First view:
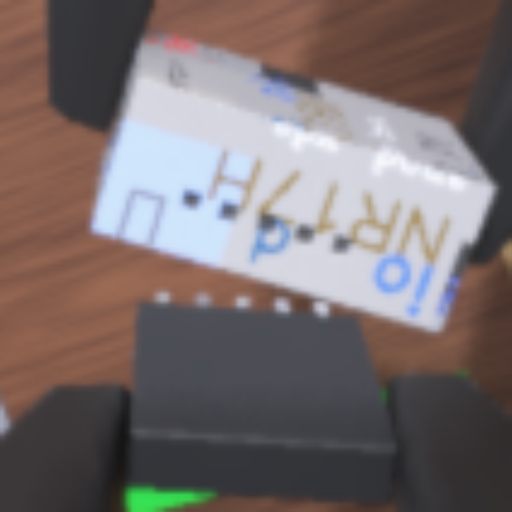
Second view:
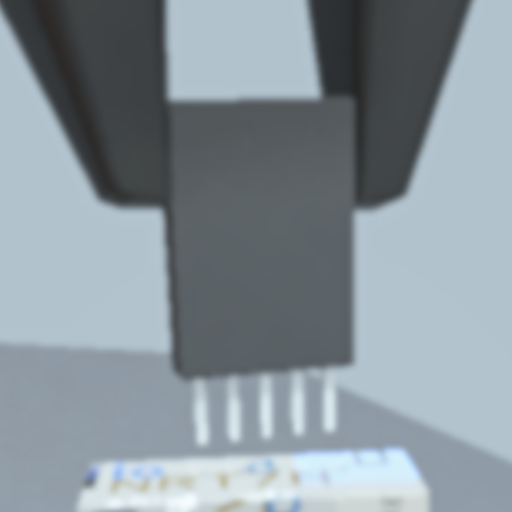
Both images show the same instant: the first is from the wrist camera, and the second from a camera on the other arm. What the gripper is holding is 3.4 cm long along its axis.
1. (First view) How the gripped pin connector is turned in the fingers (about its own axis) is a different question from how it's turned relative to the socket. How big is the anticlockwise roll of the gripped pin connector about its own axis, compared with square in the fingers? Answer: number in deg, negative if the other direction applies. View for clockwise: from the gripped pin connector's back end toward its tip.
-7
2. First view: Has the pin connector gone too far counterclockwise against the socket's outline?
Yes
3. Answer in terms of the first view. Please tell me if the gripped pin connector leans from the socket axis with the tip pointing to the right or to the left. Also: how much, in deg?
0°
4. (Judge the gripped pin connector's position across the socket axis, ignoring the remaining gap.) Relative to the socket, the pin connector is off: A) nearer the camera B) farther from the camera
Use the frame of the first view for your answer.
B
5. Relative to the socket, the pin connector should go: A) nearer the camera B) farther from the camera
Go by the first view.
A
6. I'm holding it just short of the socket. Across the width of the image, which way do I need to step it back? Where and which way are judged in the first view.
To the right.
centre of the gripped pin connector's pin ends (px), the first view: x=241, y=303
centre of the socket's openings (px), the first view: x=267, y=224
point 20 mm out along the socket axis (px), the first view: x=282, y=301
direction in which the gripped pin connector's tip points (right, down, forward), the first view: [-0.04, -0.33, 0.94]
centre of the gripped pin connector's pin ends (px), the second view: x=265, y=435
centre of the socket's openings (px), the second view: x=268, y=470
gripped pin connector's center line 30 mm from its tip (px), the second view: x=256, y=139
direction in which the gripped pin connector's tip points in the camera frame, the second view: [0.03, 0.94, 0.34]
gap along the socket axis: 1.7 mm
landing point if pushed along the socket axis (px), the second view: x=266, y=450
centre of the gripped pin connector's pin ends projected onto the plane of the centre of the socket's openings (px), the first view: x=240, y=297
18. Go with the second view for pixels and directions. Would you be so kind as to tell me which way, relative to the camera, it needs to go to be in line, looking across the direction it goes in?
Toward the camera
